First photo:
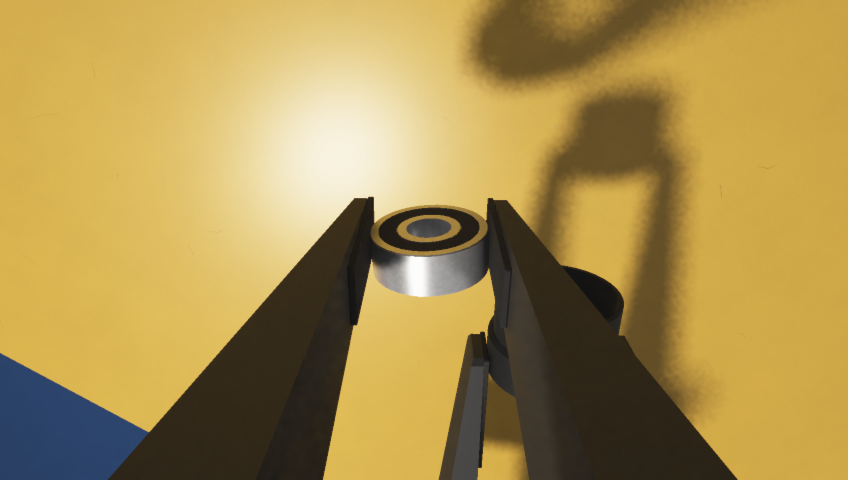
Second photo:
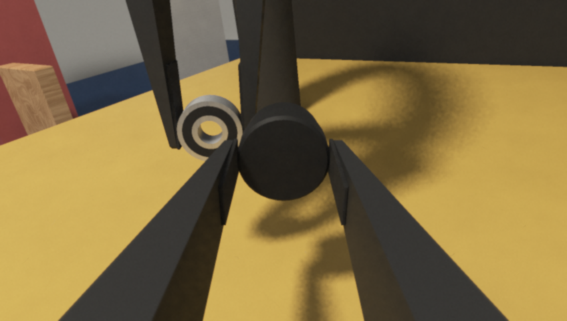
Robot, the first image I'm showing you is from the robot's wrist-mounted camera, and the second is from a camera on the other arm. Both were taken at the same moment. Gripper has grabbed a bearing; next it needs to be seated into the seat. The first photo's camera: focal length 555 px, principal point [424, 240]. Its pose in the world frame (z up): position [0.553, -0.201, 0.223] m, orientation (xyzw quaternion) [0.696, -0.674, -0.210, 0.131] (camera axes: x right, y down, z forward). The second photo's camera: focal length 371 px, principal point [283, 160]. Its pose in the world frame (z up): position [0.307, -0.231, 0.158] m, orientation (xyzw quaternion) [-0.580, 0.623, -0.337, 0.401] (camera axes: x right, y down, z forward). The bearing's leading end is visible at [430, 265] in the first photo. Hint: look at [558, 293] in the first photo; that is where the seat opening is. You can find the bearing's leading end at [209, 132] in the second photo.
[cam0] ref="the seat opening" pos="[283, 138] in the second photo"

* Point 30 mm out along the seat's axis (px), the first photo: [571, 193]
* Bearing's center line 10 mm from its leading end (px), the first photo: [429, 232]
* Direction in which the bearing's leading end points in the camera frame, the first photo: [0.06, 0.89, 0.45]
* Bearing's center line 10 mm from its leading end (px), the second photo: [212, 125]
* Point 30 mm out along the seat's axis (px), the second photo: [283, 118]
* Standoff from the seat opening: 8.4 mm
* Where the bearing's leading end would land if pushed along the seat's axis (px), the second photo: [206, 138]
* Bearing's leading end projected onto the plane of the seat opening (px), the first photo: [430, 291]

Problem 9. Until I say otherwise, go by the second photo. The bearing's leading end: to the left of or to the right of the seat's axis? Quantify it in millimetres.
34.6 mm left

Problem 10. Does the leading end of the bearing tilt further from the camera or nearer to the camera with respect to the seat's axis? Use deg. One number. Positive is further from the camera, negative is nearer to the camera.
0

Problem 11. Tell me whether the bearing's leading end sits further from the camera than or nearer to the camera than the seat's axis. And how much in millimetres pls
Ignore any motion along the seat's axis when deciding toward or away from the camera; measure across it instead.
10.0 mm further

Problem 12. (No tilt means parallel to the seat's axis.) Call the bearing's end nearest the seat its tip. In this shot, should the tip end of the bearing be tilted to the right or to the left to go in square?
It should be tilted to the left.

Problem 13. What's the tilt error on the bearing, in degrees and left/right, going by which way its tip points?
4° right
